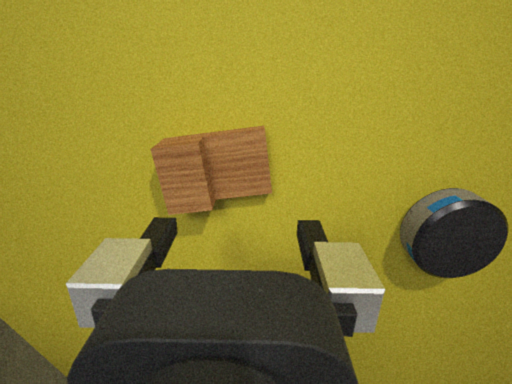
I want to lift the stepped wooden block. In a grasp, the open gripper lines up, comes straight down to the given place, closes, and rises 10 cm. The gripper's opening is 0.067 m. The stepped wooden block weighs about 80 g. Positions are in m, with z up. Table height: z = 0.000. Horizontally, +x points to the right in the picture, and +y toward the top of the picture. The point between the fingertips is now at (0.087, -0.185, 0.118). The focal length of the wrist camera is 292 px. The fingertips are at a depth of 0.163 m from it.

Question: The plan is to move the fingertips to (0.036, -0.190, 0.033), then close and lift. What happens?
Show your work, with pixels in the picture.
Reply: Open fingertips: (143, 178) and (223, 179)
Their height above the table: 0.033 m
Way in: clear.
The fingers overlap it by 0.004 m from their tips.
Width at the pads: 0.039 m
Once gripped, the pads press on it about 10° from head-on.
Weight: about 80 g
Center of mass: (207, 169), 0.016 m horizontally from the middle of where it's gripped
The pads can hold that.
Answer: It's held firmly, and lifts cleanly.
